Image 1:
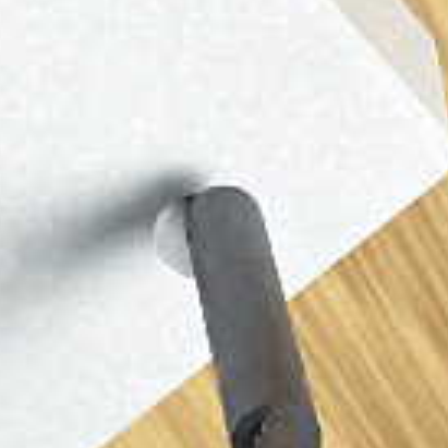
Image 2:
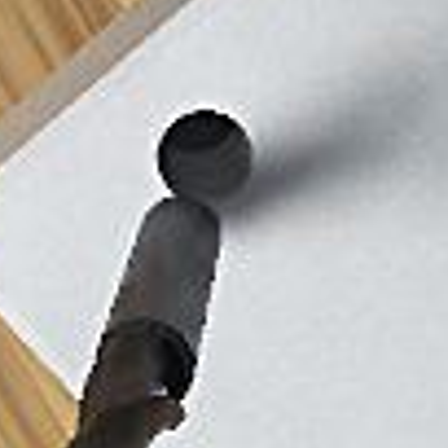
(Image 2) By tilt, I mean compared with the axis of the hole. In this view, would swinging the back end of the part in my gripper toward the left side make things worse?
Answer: Yes
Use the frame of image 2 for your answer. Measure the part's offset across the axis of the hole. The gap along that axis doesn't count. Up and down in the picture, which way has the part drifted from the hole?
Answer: Down
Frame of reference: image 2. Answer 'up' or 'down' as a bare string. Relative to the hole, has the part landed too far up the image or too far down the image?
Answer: down
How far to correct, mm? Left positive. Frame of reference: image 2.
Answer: -2.5 mm
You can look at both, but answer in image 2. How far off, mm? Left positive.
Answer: 2.5 mm
